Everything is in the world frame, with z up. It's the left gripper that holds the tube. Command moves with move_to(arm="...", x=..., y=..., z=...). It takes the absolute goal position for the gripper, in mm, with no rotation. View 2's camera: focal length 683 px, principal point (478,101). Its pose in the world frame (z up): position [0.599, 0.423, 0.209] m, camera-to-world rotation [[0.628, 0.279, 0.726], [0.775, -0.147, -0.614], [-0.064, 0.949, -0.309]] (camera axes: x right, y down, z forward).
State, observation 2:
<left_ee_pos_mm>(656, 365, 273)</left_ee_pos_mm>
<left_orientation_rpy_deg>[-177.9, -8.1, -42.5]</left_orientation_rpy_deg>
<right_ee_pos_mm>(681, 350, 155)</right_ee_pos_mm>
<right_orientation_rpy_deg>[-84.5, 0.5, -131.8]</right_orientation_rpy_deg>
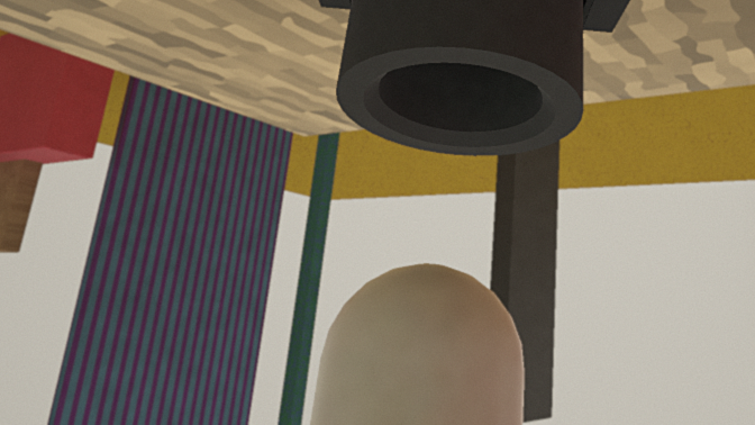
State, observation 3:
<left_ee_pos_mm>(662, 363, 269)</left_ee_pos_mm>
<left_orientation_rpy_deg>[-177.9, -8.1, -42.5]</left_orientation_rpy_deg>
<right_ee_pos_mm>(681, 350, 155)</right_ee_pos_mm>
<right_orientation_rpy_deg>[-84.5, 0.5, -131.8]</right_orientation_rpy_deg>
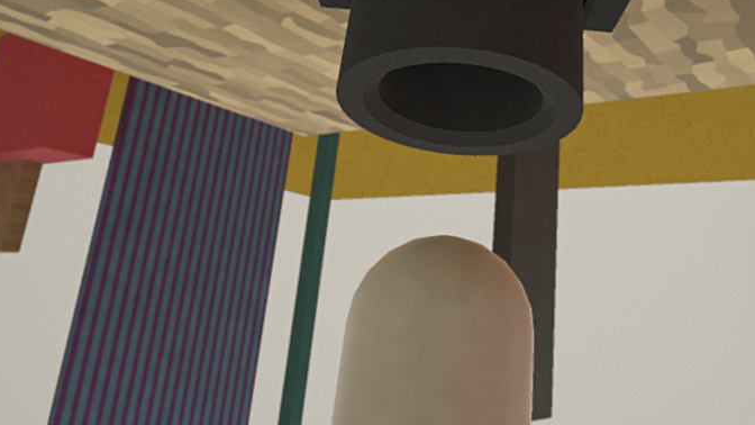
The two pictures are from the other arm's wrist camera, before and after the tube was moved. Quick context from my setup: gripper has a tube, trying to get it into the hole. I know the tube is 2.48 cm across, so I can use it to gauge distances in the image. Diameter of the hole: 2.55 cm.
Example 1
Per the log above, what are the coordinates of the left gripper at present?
(662, 363, 269)
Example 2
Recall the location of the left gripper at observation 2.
(656, 365, 273)
